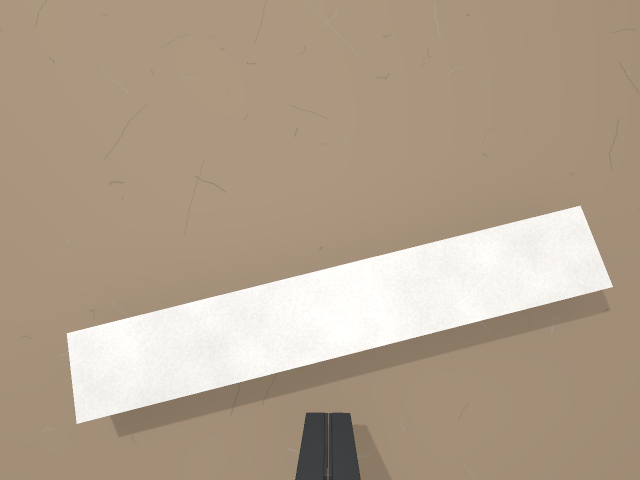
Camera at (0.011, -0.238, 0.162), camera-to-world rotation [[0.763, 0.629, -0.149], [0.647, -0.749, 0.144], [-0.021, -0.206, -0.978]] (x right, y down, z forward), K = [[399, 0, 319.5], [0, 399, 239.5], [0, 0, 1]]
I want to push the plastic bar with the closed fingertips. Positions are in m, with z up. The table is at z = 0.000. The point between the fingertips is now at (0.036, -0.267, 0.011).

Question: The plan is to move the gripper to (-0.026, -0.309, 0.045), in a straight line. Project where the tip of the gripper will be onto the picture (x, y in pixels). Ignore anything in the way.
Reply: (59, 439)

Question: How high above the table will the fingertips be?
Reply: 0.045 m

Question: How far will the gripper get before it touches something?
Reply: All the way
